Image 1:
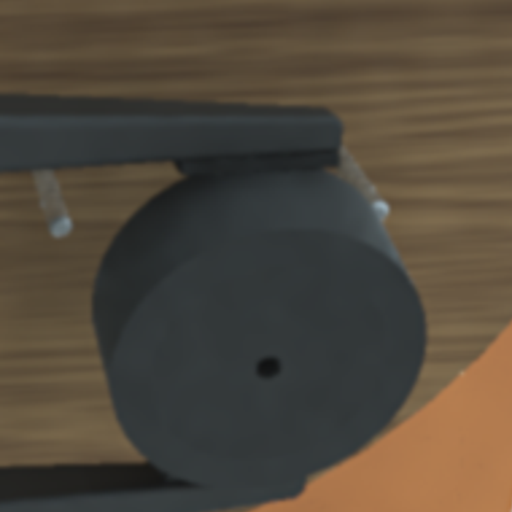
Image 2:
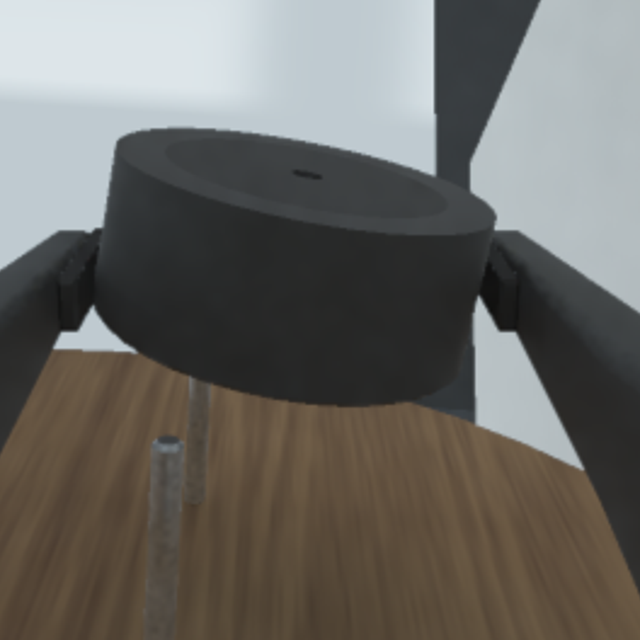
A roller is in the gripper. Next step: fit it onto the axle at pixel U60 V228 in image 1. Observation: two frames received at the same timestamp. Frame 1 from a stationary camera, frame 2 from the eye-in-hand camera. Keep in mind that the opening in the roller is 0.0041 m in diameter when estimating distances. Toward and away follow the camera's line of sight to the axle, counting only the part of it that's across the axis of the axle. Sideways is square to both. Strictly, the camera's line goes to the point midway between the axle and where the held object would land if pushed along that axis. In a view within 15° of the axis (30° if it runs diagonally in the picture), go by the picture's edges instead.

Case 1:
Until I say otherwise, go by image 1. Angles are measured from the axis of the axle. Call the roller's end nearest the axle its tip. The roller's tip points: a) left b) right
b
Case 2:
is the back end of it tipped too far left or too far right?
left
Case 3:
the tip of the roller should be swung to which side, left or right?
left
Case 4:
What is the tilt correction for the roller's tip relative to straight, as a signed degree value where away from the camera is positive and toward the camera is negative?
+6.3°
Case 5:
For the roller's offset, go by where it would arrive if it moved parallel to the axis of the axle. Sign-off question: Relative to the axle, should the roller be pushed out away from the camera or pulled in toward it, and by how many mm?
In toward the camera, 21.2 mm
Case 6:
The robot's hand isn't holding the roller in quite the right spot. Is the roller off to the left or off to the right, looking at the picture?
It's off to the right.
